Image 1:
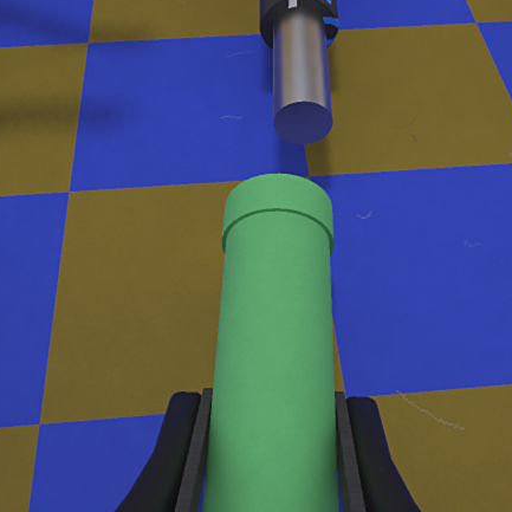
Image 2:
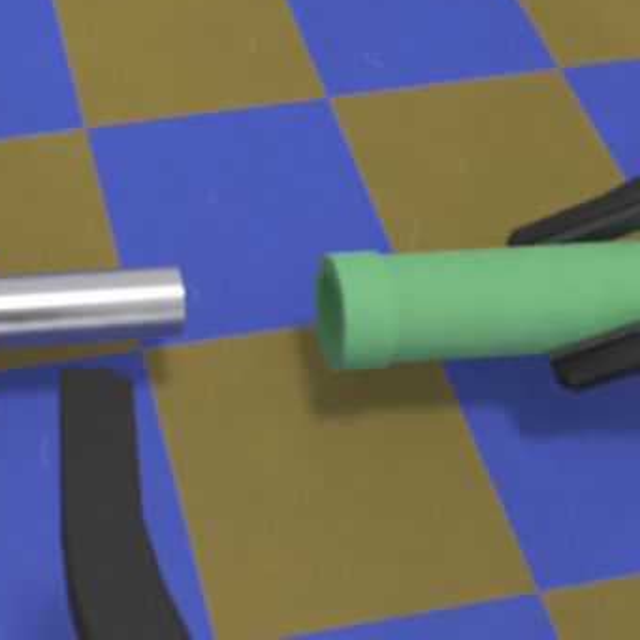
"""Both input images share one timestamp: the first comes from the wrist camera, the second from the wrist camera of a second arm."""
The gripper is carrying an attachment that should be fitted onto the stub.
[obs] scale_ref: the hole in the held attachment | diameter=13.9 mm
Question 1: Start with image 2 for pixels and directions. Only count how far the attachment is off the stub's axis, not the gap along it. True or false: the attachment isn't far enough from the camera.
True

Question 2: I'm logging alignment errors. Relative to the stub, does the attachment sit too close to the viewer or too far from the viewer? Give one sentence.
It sits too close to the viewer.

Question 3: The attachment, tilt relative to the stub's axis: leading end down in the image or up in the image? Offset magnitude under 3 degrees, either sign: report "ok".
ok

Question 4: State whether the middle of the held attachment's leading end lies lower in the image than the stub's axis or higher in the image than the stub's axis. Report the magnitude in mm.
lower, 3.8 mm

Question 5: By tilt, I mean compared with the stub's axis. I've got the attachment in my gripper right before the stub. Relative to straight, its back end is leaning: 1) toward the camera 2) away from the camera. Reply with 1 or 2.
1

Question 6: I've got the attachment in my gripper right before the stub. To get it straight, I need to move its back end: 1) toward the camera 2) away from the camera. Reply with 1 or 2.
2
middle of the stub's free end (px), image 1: [303, 123]
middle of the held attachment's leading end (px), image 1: [278, 209]
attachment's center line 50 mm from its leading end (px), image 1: [271, 470]
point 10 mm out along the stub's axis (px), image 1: [304, 156]
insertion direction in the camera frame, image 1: [0.00, -0.72, 0.69]
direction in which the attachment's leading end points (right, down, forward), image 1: [0.02, -0.70, 0.71]
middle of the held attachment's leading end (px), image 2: [328, 311]
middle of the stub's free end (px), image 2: [177, 300]
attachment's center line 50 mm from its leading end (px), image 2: [608, 295]
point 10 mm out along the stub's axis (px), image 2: [232, 296]
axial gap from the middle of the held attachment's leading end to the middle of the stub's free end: 25.9 mm
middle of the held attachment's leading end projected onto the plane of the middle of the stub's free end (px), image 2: [183, 321]
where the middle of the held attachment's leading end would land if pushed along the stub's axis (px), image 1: [277, 116]

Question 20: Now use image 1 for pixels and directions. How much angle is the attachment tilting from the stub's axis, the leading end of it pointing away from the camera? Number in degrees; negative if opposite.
+2

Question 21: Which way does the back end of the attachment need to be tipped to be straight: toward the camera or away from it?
The back end needs to be tipped away from the camera.

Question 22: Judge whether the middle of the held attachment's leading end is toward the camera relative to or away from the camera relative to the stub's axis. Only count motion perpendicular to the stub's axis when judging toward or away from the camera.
toward

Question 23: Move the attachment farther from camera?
Yes
